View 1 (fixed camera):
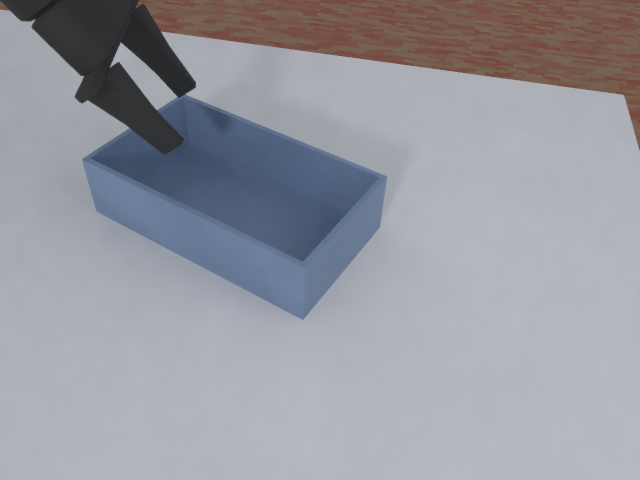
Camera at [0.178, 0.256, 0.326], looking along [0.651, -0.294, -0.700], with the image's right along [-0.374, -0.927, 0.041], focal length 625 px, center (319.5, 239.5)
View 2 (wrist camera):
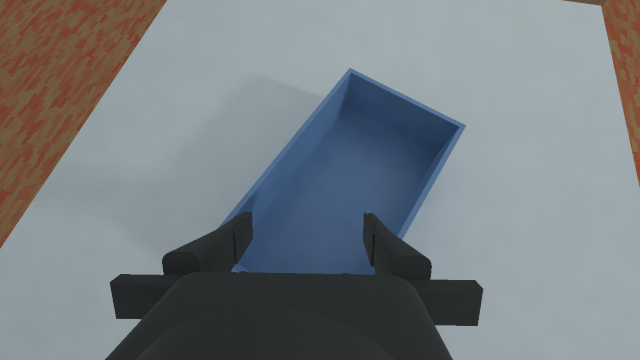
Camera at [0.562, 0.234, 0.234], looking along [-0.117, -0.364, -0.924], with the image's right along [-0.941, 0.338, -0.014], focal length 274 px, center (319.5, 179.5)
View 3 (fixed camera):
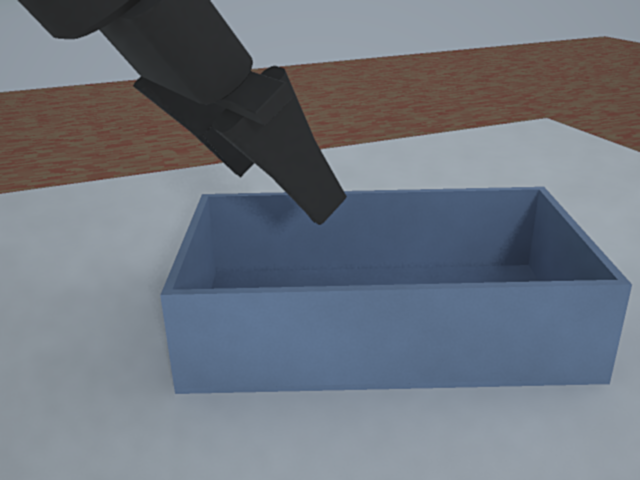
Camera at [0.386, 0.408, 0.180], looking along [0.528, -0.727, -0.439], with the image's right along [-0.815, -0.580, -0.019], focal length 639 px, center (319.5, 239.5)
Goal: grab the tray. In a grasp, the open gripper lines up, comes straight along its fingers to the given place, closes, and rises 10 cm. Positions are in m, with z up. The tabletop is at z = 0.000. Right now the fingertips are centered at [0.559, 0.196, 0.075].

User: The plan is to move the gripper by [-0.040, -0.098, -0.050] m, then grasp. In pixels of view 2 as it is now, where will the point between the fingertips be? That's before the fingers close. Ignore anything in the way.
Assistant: [317, 122]

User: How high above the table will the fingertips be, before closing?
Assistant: 0.025 m

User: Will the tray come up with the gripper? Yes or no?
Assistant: Yes

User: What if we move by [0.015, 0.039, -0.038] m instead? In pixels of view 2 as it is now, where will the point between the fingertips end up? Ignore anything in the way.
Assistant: [308, 301]

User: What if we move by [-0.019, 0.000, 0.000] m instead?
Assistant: [337, 214]

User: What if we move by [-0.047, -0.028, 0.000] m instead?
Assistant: [362, 160]

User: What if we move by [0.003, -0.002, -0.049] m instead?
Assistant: [306, 238]
